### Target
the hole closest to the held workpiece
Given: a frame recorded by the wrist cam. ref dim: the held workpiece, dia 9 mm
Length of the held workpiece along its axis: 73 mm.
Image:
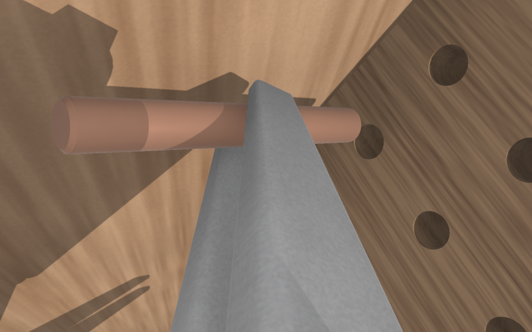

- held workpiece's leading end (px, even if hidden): (348, 125)
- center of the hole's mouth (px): (368, 141)
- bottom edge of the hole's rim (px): (368, 159)
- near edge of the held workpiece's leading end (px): (360, 124)
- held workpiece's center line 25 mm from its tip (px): (281, 125)
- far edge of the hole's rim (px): (353, 141)
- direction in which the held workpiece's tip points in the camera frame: [0.72, -0.06, 0.69]
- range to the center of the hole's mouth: 12.5 cm
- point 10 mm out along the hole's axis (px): (345, 142)
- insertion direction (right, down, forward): [0.72, -0.06, 0.69]
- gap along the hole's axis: 4.1 mm
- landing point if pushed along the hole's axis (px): (357, 125)
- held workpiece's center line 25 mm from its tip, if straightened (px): (281, 125)
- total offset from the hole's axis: 5.5 mm
